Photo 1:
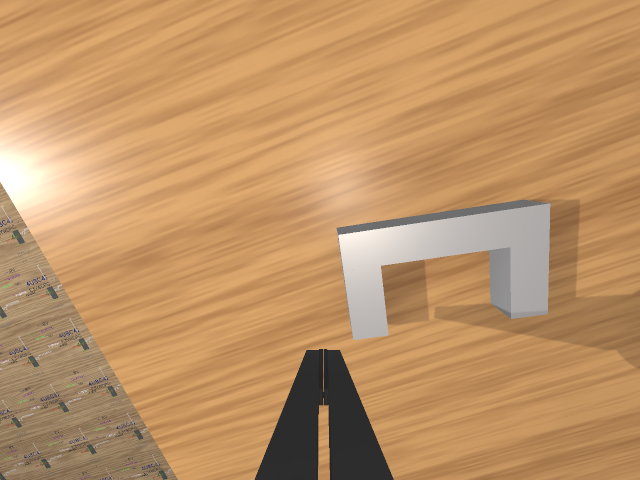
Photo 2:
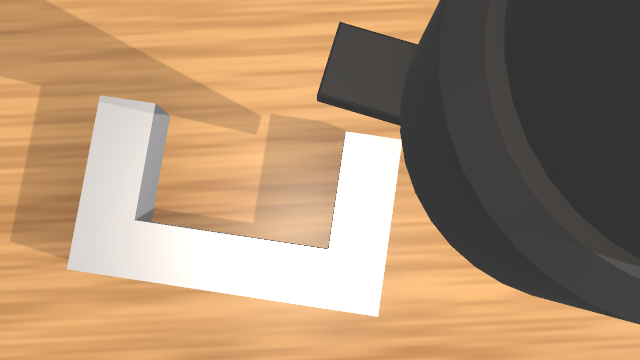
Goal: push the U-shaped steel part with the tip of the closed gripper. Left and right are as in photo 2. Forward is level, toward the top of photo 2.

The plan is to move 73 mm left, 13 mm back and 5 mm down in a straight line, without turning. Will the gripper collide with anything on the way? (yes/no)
no
